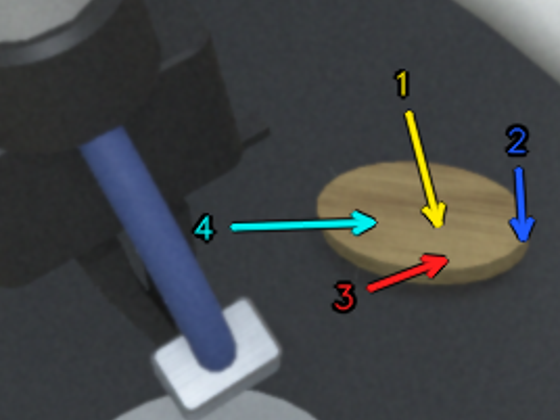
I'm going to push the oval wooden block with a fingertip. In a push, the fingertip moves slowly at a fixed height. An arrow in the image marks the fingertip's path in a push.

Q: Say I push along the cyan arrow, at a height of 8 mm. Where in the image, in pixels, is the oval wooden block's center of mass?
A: (423, 221)

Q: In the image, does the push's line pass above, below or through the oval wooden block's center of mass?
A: Through it

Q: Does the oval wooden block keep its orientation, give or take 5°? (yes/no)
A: yes
